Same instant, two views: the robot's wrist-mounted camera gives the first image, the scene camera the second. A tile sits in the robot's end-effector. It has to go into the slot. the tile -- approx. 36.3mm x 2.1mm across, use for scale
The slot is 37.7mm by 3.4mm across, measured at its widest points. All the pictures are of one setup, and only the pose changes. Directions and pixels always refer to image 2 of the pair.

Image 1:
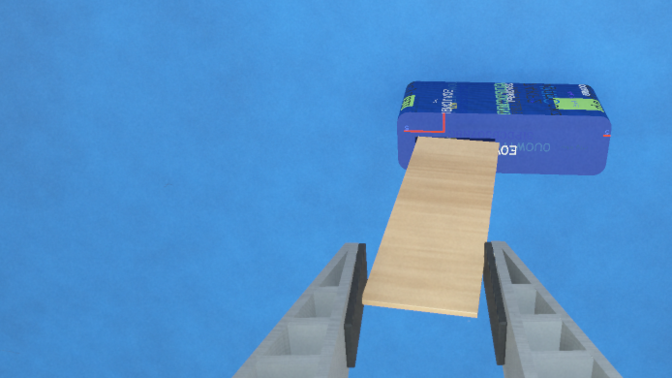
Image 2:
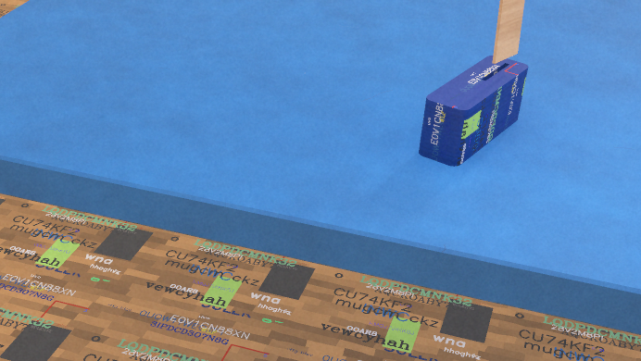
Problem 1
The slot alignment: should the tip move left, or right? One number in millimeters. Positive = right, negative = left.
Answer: -4.7

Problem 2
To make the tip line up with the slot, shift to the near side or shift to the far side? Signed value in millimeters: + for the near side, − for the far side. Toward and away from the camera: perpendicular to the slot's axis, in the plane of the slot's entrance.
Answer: -3.7

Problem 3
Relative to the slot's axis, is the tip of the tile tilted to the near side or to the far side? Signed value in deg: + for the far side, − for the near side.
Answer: -8

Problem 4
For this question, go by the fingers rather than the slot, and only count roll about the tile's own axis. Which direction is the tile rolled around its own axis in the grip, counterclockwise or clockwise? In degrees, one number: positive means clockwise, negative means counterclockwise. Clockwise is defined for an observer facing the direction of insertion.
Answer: -1

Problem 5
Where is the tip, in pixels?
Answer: (505, 58)

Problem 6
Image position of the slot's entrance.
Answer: (495, 71)

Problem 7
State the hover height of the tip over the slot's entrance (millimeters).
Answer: 11.7 mm

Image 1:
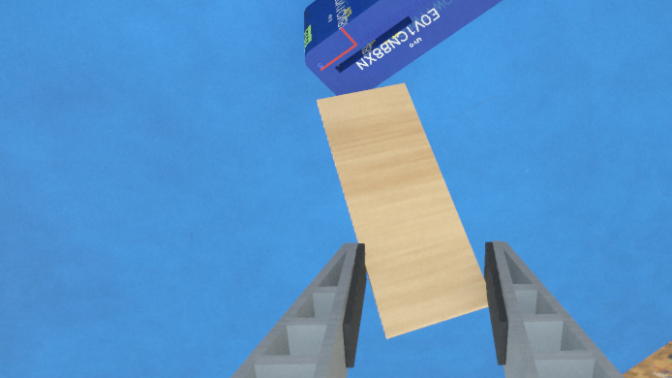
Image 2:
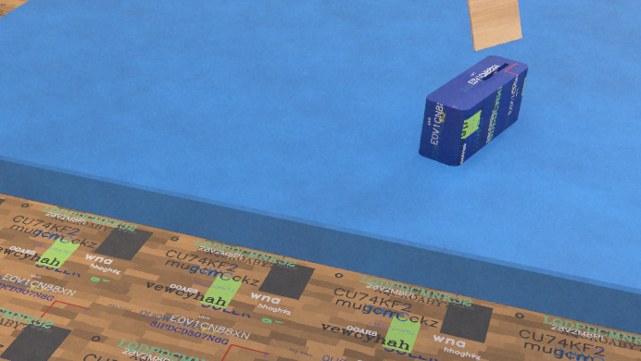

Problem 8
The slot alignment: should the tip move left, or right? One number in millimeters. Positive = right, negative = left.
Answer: 1.7

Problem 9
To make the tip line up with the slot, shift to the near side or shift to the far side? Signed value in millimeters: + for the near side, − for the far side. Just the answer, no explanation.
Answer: 14.9

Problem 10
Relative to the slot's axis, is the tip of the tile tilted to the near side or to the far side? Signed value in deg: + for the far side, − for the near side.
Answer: -9

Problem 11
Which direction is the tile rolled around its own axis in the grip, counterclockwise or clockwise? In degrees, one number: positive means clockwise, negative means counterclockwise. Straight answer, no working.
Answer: 6

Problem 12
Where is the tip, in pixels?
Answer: (498, 44)

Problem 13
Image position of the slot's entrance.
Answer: (495, 71)

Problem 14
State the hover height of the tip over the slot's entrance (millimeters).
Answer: 13.8 mm

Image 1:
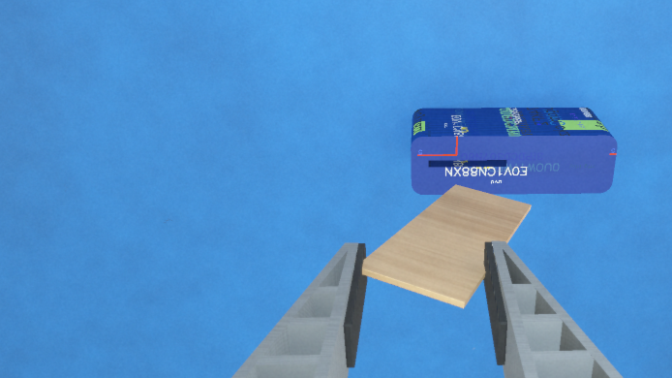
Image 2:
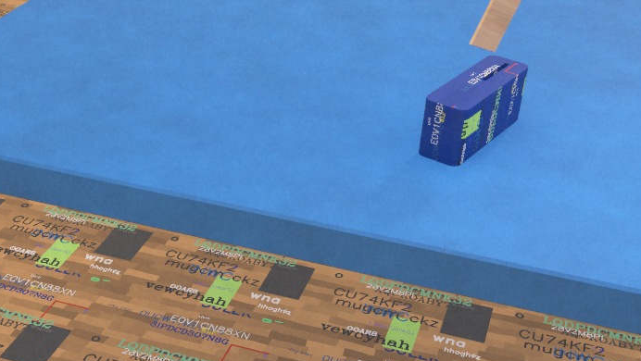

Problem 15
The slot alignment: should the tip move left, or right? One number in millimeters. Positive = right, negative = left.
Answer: 11.7

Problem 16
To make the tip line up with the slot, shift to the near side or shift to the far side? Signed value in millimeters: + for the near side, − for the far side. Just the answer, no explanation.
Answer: -6.3

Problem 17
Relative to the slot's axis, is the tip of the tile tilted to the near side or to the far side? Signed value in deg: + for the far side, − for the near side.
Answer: -17

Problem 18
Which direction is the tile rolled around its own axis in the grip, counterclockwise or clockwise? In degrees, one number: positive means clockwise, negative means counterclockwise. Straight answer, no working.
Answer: 9

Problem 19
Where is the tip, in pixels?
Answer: (482, 48)

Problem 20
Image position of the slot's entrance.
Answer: (495, 71)

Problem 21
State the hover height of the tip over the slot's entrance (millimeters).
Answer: 17.9 mm

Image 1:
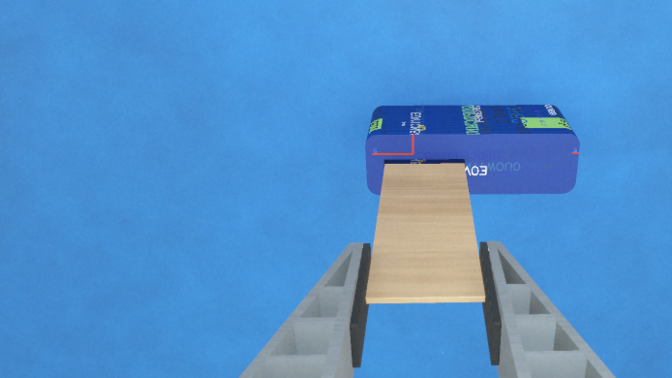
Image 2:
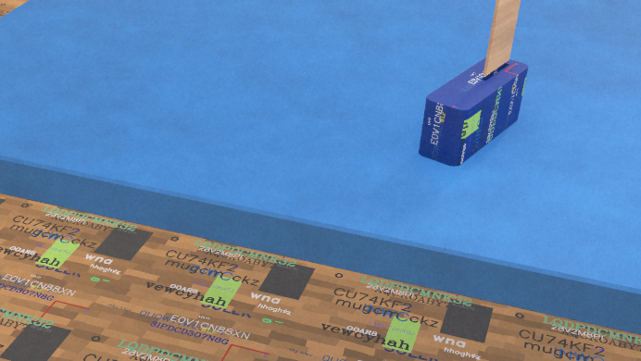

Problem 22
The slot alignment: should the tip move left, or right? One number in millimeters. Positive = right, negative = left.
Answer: 0.0

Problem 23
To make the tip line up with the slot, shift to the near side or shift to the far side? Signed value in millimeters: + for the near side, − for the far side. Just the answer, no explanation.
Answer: 0.0

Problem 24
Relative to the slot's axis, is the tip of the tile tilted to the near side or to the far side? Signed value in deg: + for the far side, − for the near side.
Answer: 0

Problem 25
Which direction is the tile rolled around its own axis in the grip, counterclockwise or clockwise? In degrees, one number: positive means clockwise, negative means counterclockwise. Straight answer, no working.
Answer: 0

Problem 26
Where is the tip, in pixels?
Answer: (496, 67)

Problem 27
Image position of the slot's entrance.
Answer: (495, 71)

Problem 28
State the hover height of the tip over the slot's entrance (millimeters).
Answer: 3.1 mm
